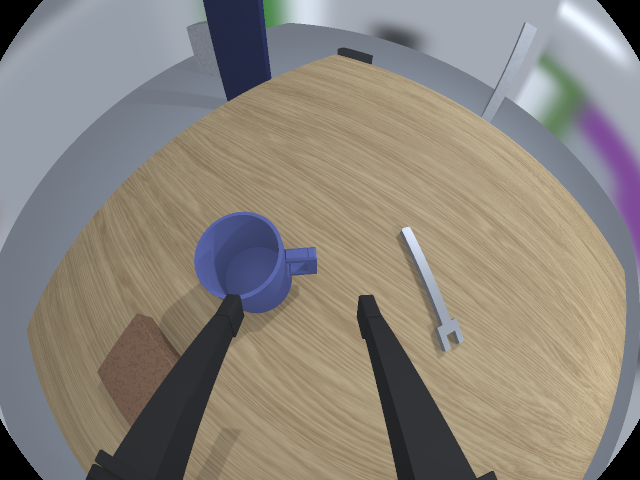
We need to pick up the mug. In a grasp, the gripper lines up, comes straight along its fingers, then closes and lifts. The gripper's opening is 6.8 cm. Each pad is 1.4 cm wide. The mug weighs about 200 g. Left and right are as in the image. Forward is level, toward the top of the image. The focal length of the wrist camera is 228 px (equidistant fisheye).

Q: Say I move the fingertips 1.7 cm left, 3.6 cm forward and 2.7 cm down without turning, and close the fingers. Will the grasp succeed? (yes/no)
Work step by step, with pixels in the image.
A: Open fingertips: (237, 264) and (326, 265)
Their height above the table: 8.8 cm
Way in: clear.
Between the pads: nothing. They close 1.0 cm to the side of it.
Answer: no

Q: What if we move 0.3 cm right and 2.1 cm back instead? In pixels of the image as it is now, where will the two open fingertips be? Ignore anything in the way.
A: (245, 341) and (364, 342)

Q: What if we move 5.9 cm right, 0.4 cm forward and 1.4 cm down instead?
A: (340, 305) and (434, 299)

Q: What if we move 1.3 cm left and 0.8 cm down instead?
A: (227, 306) and (333, 309)

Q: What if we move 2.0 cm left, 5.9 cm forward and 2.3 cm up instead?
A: (214, 201) and (323, 198)
